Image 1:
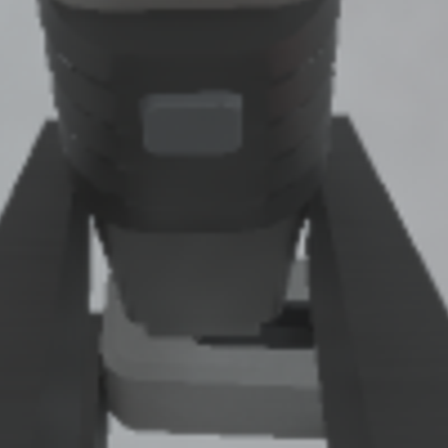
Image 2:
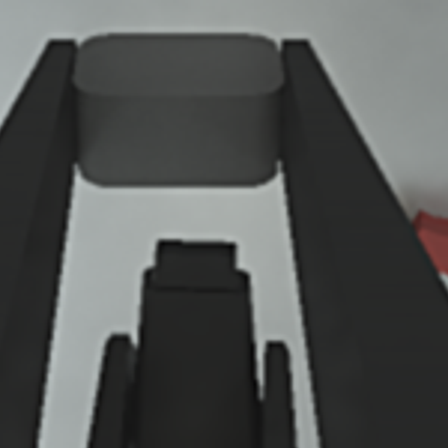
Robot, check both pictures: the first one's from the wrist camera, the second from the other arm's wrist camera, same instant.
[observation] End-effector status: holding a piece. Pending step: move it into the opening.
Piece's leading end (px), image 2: (196, 247)
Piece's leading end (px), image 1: (204, 321)
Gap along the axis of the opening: 10.4 mm
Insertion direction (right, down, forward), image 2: [0.00, -0.88, -0.48]
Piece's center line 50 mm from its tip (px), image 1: (192, 59)
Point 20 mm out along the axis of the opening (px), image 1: (258, 234)
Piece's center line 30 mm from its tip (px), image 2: (196, 405)
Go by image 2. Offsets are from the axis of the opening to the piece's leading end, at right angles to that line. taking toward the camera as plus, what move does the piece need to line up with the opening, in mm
-5.0 mm
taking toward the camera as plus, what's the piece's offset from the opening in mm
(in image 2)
+5.0 mm
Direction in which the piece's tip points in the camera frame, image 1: [0.03, 0.54, 0.84]
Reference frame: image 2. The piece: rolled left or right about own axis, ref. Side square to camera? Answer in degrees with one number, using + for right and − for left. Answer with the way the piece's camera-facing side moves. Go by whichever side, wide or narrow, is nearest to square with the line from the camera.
-3
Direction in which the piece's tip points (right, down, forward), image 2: [-0.01, -0.89, -0.45]
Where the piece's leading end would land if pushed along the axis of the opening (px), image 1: (204, 364)
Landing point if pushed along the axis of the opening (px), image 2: (196, 188)
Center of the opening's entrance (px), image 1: (255, 322)
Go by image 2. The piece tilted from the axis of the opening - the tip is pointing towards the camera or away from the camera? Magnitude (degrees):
Away, 2 deg
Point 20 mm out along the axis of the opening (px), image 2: (160, 274)
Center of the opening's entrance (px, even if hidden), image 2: (158, 165)
